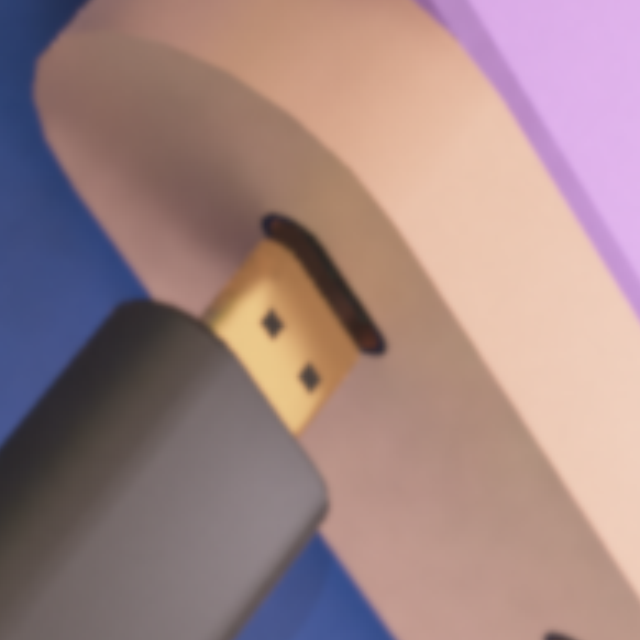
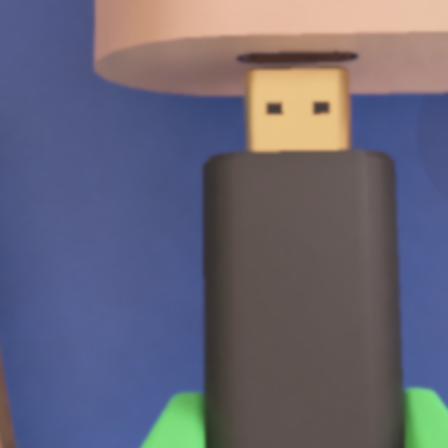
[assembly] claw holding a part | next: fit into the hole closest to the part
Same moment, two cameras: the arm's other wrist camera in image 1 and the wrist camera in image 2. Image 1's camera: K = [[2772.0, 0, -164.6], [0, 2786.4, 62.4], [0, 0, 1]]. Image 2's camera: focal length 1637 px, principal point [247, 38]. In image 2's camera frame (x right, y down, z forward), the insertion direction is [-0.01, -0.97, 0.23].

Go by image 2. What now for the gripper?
It's lined up and straight, so slide it straight in.
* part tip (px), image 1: [311, 298]
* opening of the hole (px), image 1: [324, 285]
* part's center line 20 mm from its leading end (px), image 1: [64, 610]
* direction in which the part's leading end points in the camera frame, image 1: [0.63, -0.67, 0.39]
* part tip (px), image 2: [296, 69]
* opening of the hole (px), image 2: [297, 57]
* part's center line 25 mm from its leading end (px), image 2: [303, 393]
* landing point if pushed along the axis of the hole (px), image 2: [296, 57]
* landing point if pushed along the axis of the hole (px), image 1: [323, 283]

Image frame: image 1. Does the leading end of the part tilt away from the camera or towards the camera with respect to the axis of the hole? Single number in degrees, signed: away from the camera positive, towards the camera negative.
0.1
